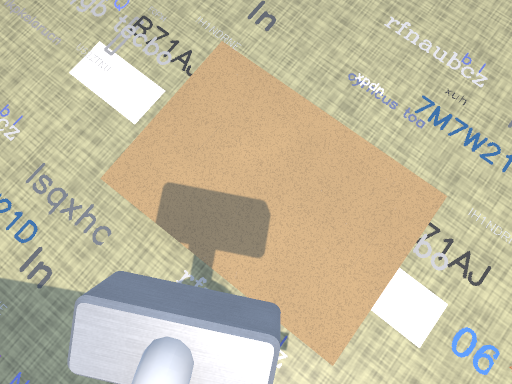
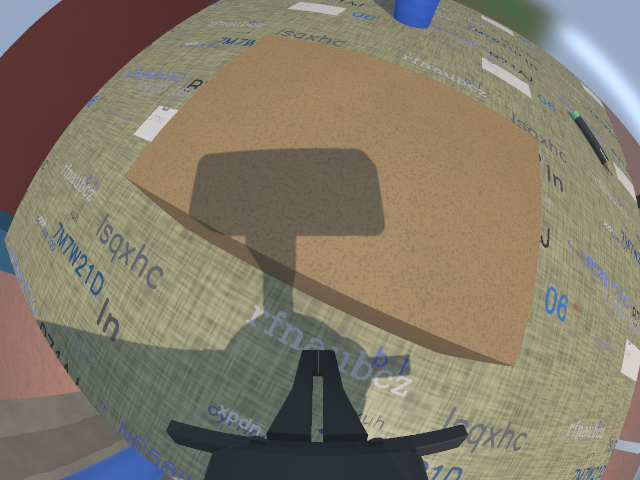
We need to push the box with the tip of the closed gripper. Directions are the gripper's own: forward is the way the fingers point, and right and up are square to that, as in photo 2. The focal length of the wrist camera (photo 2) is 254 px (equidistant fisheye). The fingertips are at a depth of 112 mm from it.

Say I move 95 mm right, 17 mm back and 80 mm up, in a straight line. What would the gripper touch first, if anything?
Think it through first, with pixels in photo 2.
Path of the gripper's tip: (318, 352) to (554, 201)
Height above the table: 4 mm to 65 mm
After 27 mm, a finger hits the box at (383, 326).
Answer: The box

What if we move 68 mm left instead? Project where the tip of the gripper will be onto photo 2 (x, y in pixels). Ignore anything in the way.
(186, 340)
